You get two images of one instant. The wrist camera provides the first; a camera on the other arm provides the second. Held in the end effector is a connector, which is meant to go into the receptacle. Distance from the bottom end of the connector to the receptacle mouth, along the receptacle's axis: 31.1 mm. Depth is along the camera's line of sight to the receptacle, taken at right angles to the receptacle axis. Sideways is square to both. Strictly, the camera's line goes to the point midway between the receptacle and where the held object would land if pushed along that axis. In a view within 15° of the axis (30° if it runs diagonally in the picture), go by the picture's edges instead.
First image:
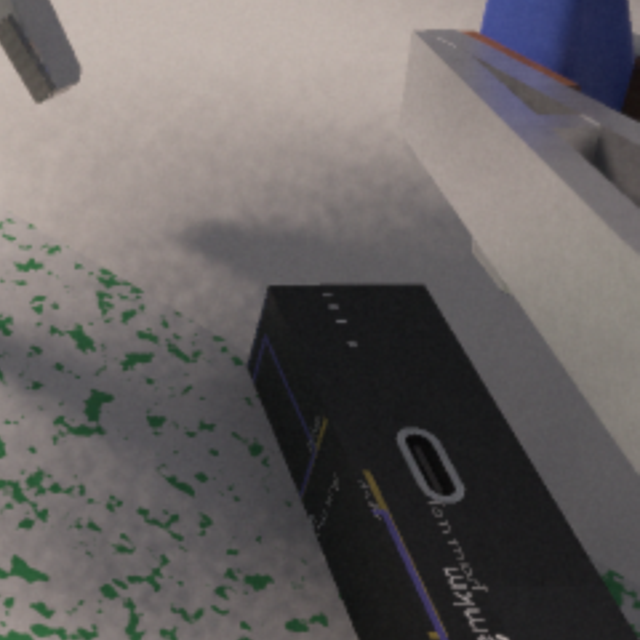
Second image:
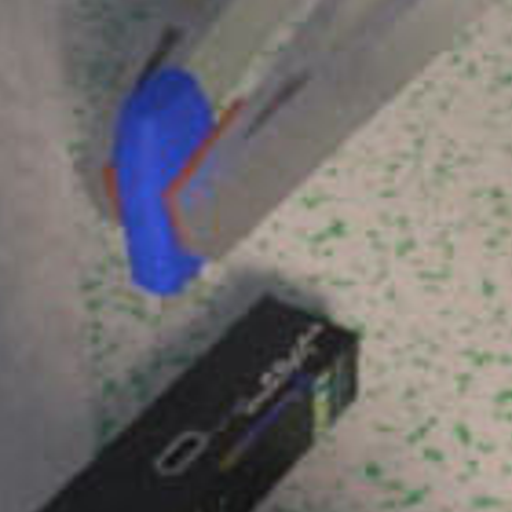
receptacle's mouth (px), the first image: (429, 464)
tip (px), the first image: (497, 271)
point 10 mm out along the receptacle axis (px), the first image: (453, 403)
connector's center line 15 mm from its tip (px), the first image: (528, 144)
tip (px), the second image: (182, 298)
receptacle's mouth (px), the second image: (181, 453)
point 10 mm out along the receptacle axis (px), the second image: (175, 408)
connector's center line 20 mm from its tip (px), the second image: (169, 184)
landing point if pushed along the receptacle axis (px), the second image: (198, 451)
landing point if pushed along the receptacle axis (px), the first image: (417, 478)
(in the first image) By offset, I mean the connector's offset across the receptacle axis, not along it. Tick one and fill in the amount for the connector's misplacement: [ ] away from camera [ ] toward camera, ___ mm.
Toward camera, 2.9 mm
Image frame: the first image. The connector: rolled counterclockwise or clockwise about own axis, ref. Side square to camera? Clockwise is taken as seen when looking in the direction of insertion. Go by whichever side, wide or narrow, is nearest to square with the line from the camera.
counterclockwise
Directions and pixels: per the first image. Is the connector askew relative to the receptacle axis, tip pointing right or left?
right
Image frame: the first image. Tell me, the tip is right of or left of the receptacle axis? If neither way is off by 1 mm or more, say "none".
none
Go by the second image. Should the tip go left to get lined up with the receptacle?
yes
